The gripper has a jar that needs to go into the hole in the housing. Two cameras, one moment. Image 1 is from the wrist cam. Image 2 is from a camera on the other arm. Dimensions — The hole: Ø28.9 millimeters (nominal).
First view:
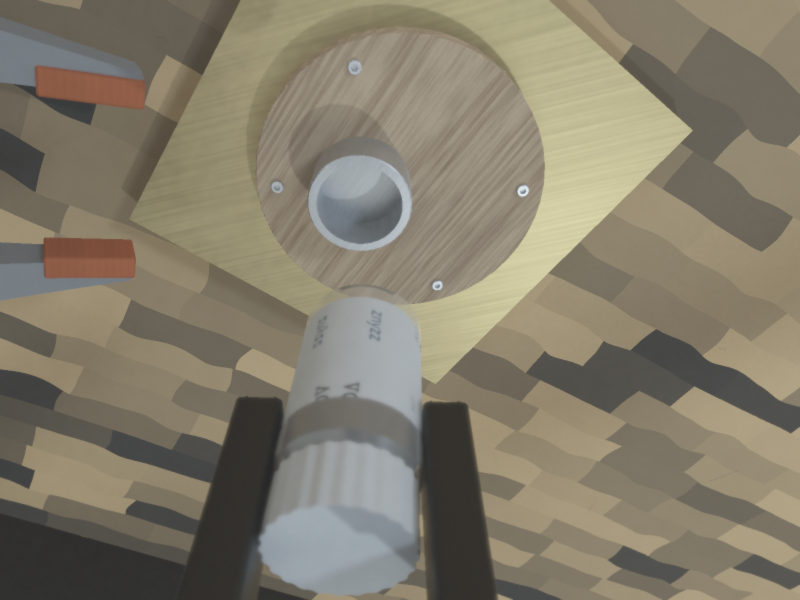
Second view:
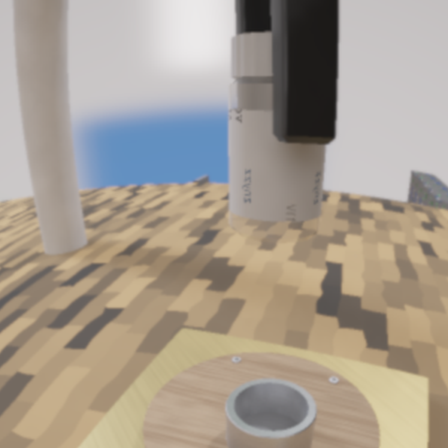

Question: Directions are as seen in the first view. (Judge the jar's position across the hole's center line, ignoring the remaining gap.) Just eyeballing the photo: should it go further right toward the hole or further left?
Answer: It should go further left.
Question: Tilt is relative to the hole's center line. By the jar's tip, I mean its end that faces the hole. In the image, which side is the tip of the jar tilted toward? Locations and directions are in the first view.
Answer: Right
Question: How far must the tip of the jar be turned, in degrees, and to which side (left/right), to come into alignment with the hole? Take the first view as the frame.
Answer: 2 degrees, left
